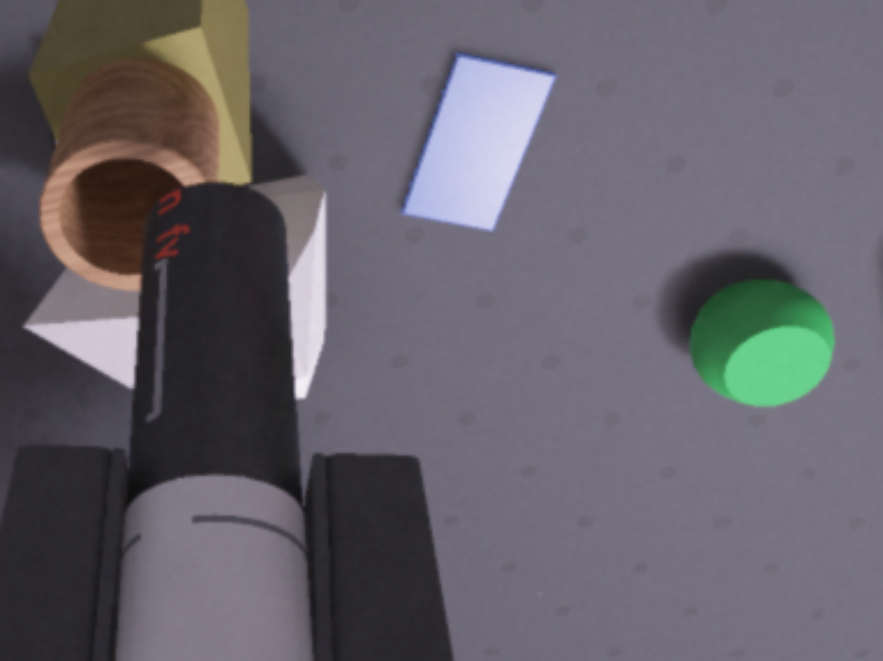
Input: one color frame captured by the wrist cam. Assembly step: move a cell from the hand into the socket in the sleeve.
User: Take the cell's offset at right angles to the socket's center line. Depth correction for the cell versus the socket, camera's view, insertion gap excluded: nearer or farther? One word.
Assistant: farther
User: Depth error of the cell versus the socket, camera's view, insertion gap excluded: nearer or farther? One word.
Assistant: nearer
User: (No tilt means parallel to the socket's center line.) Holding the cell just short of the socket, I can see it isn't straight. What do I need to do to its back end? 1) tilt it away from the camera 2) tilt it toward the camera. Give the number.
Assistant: 2
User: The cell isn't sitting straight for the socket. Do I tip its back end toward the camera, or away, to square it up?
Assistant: Toward
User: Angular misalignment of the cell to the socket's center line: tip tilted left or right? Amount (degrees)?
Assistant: Left, 3 degrees
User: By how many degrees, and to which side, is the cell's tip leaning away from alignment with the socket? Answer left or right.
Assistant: 3 degrees, left
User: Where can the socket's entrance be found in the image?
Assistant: (128,218)
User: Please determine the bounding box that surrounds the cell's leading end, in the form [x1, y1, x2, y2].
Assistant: [143, 179, 286, 277]
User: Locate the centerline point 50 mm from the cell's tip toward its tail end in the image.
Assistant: (214,607)
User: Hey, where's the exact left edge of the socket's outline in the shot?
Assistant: (58,211)
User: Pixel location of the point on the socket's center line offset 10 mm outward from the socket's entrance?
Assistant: (121,256)
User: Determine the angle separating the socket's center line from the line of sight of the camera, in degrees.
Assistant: 32 degrees
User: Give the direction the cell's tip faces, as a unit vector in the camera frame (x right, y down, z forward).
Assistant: [-0.01, -0.72, 0.70]
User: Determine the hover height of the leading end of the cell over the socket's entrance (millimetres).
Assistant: 16.9 mm
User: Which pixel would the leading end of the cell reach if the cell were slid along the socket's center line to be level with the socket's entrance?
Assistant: (217,166)
